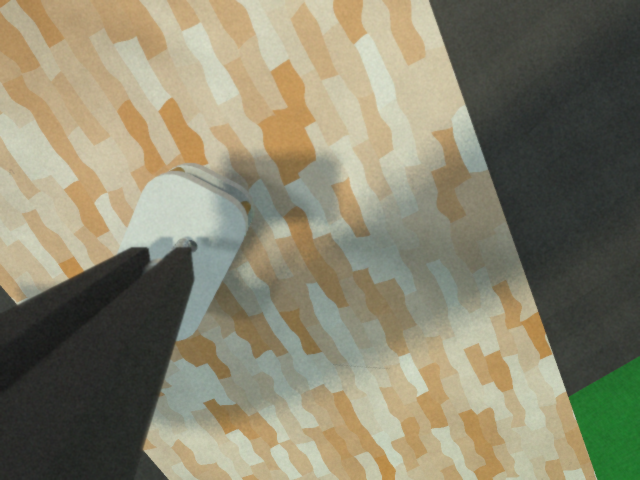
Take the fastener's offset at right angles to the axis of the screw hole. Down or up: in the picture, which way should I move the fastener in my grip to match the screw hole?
down
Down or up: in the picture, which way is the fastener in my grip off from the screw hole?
up
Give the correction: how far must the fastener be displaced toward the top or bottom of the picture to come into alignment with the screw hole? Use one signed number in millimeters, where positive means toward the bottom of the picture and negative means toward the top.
+3 mm
